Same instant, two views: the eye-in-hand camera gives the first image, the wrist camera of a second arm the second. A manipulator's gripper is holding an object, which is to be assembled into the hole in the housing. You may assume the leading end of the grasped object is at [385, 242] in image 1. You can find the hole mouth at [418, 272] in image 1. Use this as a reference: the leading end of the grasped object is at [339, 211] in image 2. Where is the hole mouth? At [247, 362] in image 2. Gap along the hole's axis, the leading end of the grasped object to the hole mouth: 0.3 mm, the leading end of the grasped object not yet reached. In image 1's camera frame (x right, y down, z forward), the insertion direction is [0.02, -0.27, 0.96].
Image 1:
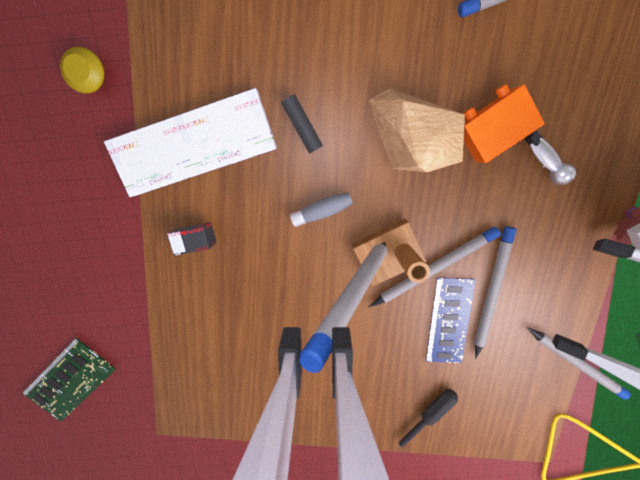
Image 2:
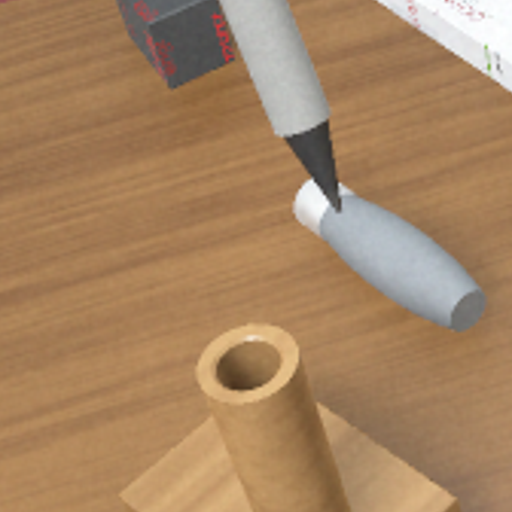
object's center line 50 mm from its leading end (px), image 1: [367, 270]
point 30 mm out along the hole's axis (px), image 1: [431, 289]
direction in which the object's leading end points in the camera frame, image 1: [0.37, -0.32, 0.87]
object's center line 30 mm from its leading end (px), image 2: [271, 45]
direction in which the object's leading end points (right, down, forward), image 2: [0.34, 0.82, 0.45]
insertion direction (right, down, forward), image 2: [0.16, 0.66, 0.74]
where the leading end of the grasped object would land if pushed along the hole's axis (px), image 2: [340, 213]
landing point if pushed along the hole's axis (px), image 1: [384, 242]
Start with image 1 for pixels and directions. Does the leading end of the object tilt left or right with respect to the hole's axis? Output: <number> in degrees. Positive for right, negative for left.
+21
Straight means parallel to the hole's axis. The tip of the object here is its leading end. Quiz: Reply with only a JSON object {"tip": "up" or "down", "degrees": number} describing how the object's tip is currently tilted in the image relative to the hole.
{"tip": "up", "degrees": 5}
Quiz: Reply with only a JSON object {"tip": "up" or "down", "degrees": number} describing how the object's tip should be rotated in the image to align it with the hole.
{"tip": "down", "degrees": 5}
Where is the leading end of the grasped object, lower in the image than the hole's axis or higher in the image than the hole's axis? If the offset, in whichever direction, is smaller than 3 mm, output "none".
higher
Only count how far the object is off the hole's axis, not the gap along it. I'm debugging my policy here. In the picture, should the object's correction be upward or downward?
Downward
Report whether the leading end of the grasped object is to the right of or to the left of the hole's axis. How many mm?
left, 25.7 mm
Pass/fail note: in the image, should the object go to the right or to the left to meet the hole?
To the right
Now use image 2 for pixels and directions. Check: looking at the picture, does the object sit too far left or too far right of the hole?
Too far right
